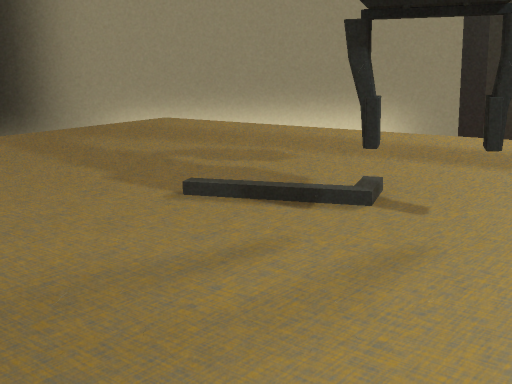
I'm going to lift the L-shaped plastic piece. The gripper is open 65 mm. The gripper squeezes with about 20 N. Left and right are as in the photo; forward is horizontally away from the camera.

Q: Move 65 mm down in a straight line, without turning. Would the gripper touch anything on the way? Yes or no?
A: Yes
